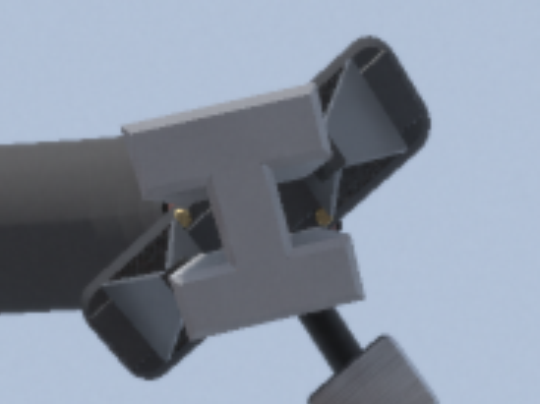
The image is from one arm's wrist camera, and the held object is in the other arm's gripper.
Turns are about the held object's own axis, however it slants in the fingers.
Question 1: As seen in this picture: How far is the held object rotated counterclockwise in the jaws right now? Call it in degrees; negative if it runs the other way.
-25
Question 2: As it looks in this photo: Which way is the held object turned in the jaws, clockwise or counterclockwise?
clockwise
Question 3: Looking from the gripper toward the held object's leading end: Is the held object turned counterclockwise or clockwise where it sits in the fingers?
counterclockwise
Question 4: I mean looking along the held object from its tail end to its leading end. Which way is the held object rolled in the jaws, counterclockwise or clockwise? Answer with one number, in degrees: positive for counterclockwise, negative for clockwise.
25
